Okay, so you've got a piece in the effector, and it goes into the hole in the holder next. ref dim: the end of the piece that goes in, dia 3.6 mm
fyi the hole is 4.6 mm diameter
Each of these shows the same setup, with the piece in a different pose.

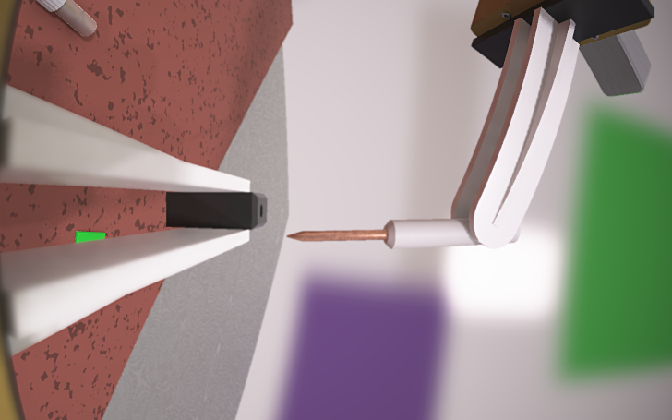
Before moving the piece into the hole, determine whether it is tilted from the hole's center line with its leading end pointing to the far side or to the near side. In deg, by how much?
10° to the near side
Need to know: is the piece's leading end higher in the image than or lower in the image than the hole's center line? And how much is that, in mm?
8.6 mm lower
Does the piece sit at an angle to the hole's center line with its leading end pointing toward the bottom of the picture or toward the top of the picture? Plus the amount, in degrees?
2° down
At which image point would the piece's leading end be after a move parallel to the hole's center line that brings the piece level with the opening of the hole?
[260, 235]

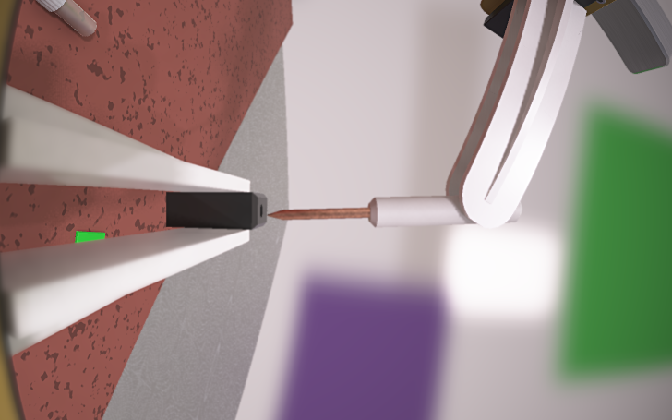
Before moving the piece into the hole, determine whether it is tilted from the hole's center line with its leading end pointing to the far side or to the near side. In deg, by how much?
3° to the near side
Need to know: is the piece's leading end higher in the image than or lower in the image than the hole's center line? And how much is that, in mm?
1.5 mm lower
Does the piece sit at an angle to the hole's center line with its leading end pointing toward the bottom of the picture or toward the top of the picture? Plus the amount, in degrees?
3° down
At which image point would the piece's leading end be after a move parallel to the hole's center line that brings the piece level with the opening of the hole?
[261, 215]

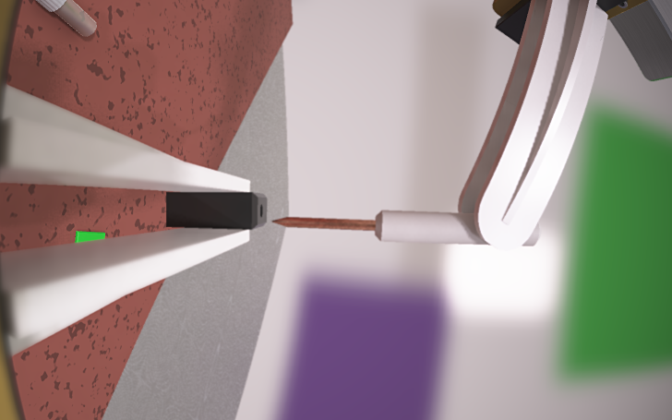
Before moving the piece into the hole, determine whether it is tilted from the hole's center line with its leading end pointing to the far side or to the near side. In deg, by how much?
5° to the far side
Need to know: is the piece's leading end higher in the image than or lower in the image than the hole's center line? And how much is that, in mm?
3.6 mm lower
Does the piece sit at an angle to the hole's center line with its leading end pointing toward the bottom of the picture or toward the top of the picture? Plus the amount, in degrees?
1° up
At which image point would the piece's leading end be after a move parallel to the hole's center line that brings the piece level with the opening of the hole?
[261, 221]

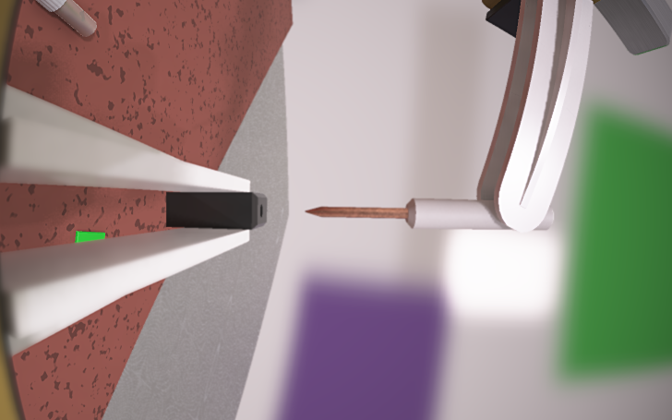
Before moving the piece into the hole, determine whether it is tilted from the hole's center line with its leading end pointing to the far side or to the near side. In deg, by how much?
0°
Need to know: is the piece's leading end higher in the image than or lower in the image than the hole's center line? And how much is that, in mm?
0.1 mm higher
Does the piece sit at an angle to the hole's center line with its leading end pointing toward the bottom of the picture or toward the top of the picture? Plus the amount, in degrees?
0°
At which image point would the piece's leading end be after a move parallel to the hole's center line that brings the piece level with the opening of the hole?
[261, 210]

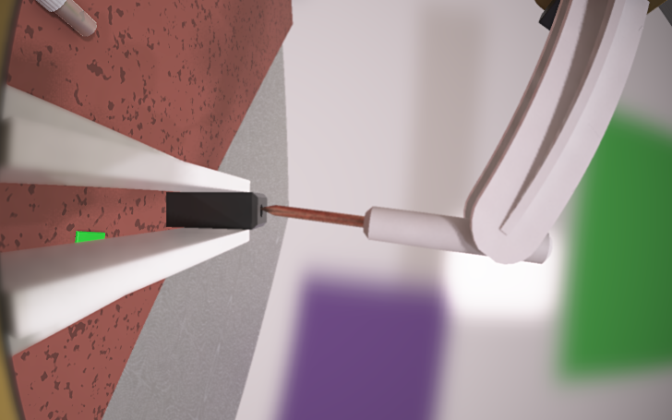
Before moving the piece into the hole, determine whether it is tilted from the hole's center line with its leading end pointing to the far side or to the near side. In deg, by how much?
13° to the far side
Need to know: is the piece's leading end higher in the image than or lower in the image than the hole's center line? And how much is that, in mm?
0.8 mm higher
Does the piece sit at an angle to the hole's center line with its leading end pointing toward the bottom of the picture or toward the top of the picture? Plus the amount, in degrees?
6° up
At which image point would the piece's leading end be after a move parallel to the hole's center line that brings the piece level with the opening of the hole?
[259, 208]

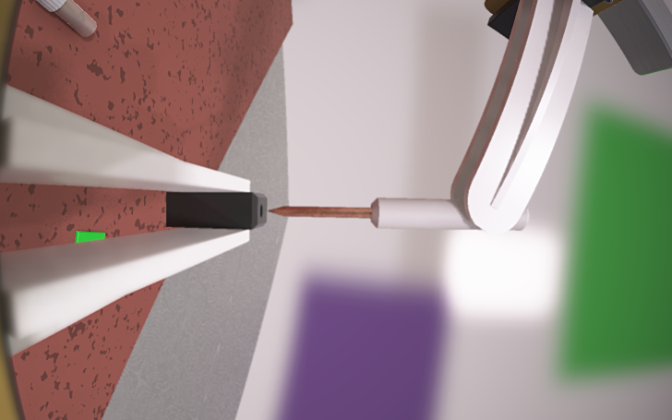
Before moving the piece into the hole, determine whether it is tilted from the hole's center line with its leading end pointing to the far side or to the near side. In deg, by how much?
0°
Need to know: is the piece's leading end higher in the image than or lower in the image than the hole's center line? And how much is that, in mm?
0.0 mm
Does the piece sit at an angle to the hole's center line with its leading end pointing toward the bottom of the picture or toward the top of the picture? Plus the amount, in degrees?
0°
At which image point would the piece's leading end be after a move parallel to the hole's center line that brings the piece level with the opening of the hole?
[261, 210]

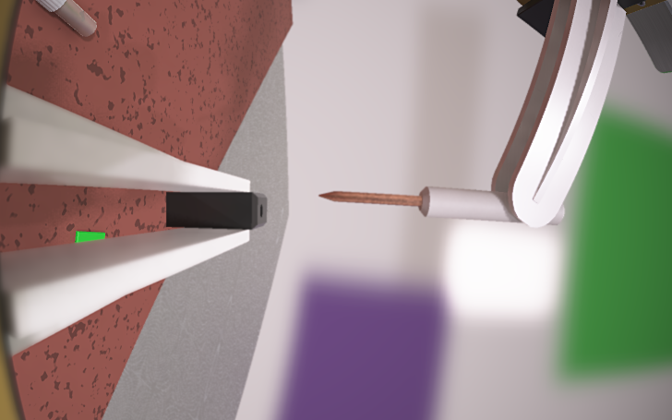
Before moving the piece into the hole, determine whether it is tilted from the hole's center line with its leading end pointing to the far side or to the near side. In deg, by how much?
0°
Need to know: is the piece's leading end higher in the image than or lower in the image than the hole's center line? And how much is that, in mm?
5.5 mm higher
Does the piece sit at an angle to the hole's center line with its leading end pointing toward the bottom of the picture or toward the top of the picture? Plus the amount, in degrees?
2° up
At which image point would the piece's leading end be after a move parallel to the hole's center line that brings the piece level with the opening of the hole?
[261, 194]
